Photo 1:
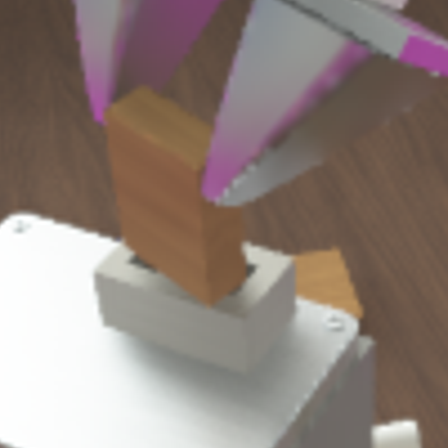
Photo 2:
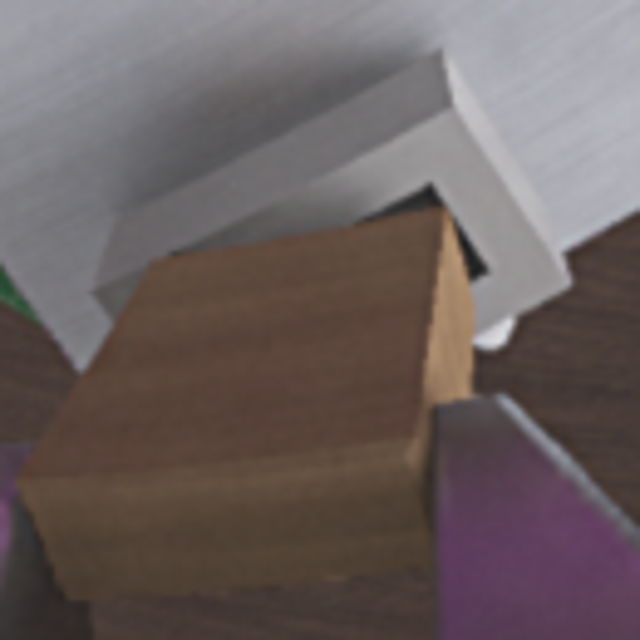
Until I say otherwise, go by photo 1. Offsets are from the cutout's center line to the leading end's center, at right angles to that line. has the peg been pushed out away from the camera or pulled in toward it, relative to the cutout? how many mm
pulled in toward the camera, 2.3 mm

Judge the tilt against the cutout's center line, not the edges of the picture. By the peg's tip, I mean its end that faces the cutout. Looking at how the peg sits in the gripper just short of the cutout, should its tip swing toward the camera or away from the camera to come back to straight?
Its tip should swing 7° toward the camera.

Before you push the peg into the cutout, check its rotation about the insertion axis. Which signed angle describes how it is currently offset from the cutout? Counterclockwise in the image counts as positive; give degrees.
-16°

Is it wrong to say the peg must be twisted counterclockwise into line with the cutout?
No

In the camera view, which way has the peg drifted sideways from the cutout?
To the left
